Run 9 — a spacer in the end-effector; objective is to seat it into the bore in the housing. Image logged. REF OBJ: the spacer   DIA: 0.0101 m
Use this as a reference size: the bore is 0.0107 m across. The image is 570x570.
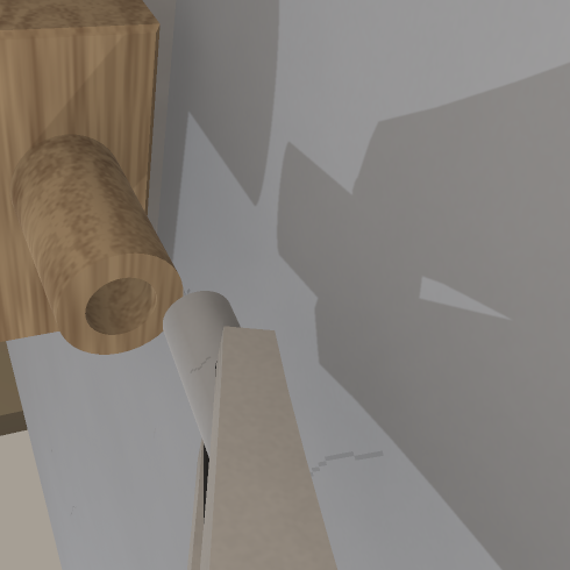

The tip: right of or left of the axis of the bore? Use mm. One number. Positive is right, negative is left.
+8.9
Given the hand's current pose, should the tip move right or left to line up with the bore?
left
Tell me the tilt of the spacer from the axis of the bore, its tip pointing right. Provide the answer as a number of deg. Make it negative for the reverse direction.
+4
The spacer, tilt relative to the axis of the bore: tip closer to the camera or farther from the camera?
farther
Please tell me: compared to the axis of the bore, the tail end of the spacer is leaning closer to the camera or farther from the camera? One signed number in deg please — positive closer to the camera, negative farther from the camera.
+4
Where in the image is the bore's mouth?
(121, 307)
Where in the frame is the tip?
(197, 319)
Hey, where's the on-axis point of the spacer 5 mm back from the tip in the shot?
(207, 343)
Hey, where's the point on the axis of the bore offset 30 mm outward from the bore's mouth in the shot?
(197, 474)
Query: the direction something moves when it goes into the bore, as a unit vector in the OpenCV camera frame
[-0.37, -0.76, 0.54]
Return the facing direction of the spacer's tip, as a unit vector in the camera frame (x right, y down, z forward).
[-0.28, -0.75, 0.60]
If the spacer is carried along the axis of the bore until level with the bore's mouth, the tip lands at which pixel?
(181, 289)
